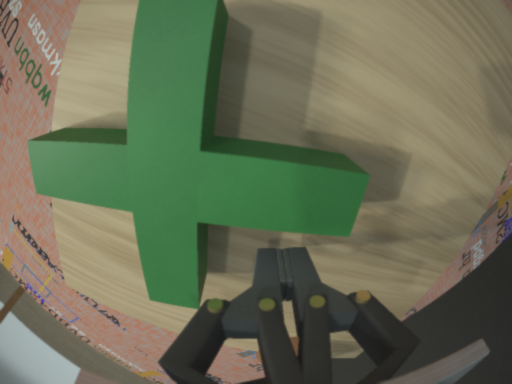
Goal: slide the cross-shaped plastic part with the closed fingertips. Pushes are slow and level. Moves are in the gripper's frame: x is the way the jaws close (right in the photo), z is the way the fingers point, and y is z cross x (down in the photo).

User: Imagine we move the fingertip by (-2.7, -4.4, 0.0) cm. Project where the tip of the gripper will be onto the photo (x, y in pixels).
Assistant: (202, 156)

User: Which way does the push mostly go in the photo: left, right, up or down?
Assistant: up

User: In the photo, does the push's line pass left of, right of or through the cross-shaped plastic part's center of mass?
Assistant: Right of it

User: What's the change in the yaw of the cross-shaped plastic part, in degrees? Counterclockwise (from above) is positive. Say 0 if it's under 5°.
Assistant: 16
